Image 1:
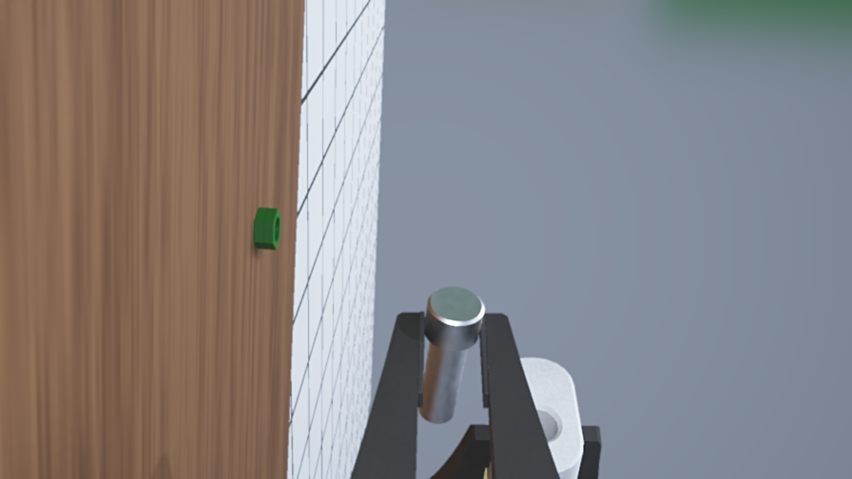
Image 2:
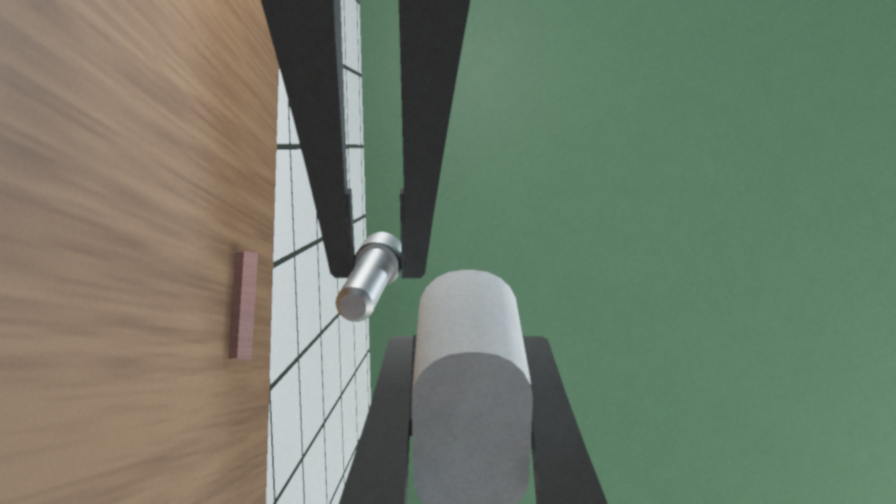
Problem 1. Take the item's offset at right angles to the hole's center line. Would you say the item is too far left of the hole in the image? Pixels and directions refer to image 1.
Yes
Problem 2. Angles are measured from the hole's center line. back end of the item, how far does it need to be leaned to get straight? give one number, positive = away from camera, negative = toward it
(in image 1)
-4°
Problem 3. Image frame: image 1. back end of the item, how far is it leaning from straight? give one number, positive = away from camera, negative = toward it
+4°
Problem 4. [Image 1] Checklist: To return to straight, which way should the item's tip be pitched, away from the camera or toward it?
The tip should be pitched 4° away from the camera.
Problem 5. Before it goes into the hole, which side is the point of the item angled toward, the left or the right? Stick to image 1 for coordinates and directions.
It's angled toward the left.
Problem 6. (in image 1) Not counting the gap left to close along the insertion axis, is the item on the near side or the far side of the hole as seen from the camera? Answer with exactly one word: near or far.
near
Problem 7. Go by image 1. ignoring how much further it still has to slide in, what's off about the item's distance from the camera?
it's too close
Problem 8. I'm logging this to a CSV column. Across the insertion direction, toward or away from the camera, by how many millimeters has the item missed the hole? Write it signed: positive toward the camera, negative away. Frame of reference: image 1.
4
